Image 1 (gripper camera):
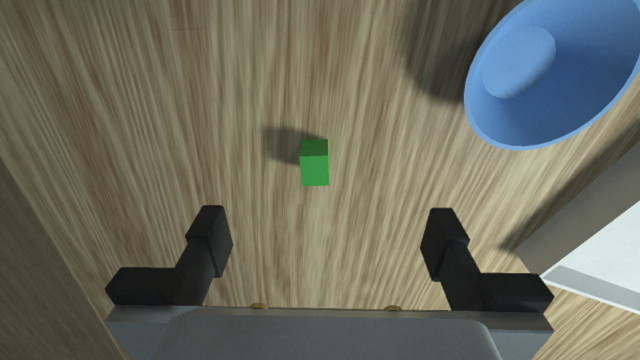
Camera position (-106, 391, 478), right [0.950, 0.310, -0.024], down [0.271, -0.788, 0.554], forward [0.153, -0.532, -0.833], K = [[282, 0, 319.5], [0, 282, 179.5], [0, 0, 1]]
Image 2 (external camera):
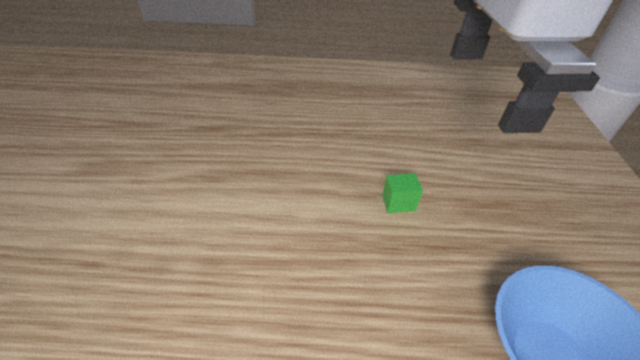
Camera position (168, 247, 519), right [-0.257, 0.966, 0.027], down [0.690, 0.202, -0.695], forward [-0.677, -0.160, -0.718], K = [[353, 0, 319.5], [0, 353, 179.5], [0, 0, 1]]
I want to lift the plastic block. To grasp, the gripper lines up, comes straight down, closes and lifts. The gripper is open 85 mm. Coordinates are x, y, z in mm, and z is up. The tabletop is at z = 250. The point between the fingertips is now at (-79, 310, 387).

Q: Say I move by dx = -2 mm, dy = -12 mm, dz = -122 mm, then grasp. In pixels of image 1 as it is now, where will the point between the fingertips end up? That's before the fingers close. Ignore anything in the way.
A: (319, 133)

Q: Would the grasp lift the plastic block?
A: No

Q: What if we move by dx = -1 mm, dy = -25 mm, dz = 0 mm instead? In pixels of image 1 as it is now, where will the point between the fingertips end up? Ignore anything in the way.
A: (307, 262)
